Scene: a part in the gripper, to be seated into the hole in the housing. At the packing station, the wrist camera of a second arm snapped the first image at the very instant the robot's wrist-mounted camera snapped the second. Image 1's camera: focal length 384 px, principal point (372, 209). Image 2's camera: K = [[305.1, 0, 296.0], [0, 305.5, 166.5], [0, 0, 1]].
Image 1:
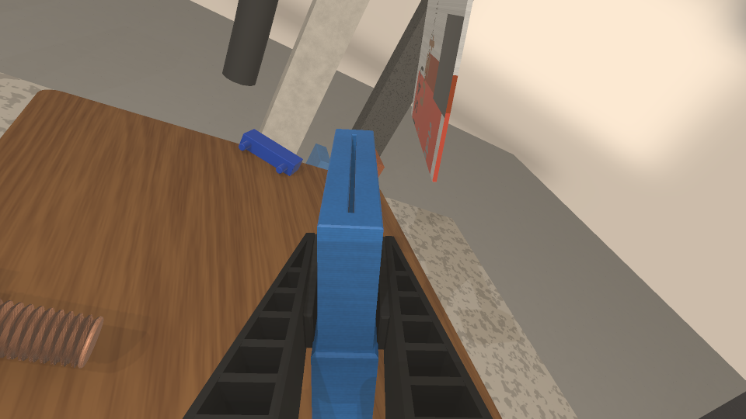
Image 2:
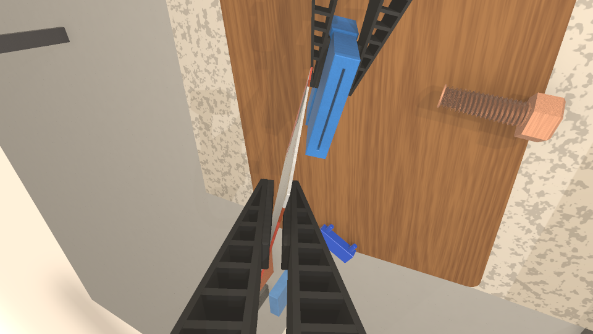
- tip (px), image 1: (420, 140)
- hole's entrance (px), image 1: (353, 164)
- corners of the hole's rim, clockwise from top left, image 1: (352, 135), (356, 135), (354, 210), (348, 209)
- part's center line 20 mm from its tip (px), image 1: (434, 61)
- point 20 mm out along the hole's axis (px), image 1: (356, 90)
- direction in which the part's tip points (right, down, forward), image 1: [-0.10, 0.87, 0.48]
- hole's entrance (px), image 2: (329, 113)
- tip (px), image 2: (298, 113)
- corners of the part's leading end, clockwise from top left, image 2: (310, 69), (312, 69), (288, 149), (287, 149)
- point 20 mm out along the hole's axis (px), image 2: (329, 134)
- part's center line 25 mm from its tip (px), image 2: (292, 140)
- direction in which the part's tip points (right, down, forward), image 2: [0.11, -0.65, 0.75]
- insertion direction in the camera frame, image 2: [0.08, -0.66, 0.75]
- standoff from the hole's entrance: 8 mm
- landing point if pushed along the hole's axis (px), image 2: (299, 105)
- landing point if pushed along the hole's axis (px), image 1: (416, 169)
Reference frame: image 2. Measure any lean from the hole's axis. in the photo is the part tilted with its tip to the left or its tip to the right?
right
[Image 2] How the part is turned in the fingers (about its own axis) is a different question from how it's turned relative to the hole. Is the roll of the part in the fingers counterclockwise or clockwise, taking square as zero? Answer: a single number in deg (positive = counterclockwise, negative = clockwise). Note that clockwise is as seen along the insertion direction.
-9
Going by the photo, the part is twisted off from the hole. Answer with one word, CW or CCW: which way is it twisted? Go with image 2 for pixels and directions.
CW
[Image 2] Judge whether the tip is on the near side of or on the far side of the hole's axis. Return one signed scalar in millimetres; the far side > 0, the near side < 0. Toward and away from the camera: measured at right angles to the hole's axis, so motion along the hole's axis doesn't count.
-4
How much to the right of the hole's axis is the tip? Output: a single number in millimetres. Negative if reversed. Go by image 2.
-17
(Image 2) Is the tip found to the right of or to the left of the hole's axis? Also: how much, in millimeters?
17 mm left
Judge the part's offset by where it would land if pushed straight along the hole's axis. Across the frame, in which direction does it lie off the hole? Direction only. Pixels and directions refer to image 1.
right
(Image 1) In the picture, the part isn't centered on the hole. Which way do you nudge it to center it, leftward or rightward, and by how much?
Leftward, 18 mm
